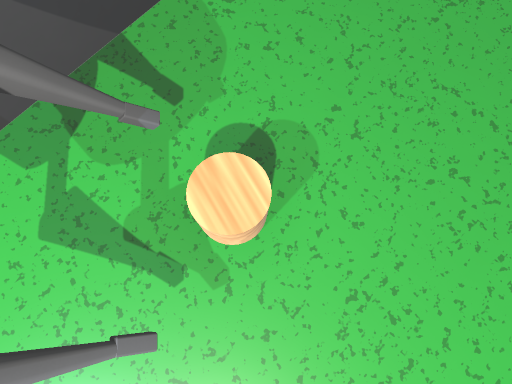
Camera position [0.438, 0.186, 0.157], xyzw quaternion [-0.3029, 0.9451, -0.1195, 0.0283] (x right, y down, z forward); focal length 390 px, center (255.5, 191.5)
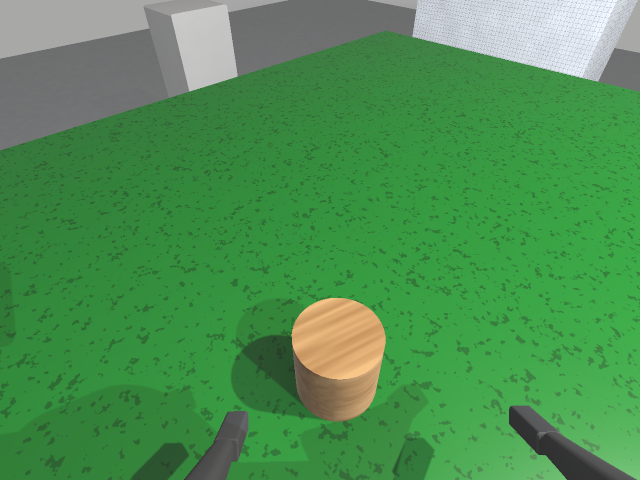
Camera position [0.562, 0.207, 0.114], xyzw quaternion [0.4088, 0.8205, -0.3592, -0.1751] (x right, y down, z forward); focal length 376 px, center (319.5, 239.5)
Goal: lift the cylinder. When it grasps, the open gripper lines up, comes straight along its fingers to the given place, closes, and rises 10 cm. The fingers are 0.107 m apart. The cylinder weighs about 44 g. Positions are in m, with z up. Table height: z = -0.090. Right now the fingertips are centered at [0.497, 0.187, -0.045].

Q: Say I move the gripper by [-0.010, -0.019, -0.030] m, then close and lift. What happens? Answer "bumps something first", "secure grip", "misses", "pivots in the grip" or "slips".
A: slips

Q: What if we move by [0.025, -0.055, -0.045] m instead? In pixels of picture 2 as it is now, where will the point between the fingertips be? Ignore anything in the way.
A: [253, 428]

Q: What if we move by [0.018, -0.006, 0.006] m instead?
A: [342, 442]
